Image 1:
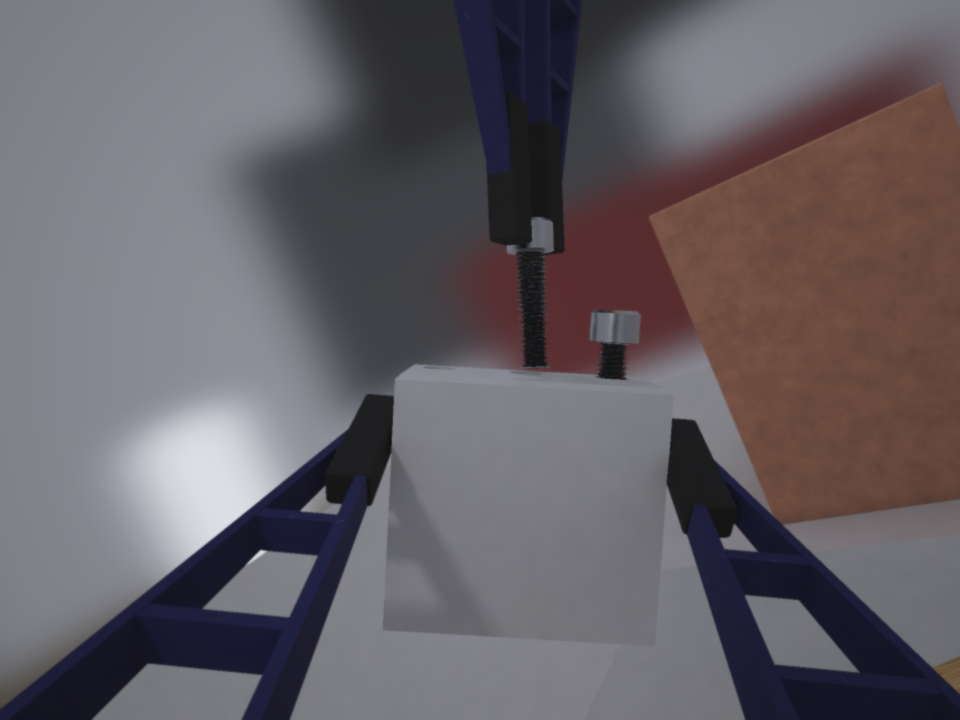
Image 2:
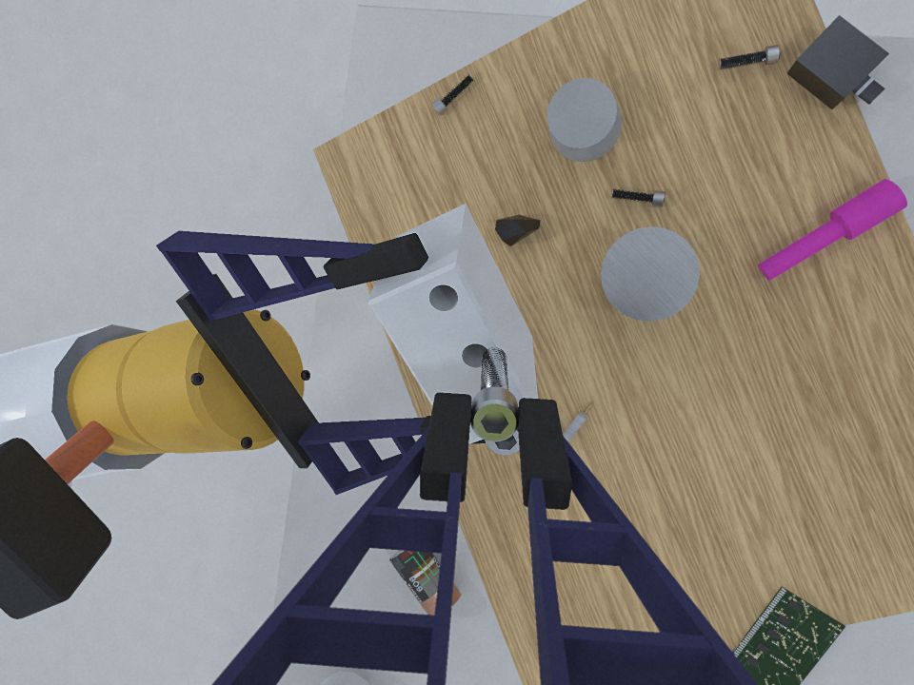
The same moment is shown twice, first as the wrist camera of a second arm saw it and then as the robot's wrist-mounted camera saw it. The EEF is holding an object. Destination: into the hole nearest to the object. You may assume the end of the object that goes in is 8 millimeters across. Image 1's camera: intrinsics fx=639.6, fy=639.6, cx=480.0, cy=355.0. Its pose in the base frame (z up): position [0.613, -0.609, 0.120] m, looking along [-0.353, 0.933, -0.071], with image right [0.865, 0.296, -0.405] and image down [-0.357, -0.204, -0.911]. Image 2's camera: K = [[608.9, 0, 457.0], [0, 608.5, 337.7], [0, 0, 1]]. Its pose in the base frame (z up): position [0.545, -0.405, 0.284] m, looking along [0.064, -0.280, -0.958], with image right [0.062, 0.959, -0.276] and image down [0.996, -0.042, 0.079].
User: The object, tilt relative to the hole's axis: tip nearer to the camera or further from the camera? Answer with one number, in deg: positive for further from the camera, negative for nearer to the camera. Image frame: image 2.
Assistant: 6.4
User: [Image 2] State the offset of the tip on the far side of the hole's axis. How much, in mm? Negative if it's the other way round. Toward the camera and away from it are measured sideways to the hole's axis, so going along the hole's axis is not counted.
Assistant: 0.1
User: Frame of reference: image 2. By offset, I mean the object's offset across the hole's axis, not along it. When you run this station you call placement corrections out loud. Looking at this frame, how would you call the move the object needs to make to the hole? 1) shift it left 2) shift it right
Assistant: 1
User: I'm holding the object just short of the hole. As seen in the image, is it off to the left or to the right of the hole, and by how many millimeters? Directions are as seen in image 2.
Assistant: To the right, 5.9 mm
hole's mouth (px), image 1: (525, 373)
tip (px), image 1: (535, 368)
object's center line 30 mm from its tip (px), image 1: (530, 254)
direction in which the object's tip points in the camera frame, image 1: [0.04, 1.00, 0.00]
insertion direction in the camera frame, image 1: [-0.06, 1.00, 0.06]
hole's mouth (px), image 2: (475, 355)
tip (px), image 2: (494, 358)
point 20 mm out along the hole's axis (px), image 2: (473, 391)
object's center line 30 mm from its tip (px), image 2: (494, 405)
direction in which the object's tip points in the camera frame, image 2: [0.05, -0.39, 0.92]
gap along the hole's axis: 1.0 mm
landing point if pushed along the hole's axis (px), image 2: (494, 356)
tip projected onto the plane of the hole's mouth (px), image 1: (535, 371)
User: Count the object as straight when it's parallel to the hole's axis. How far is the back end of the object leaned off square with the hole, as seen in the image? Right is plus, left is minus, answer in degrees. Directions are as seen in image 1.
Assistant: -5.8°
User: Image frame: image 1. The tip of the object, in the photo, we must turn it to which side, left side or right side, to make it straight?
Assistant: left
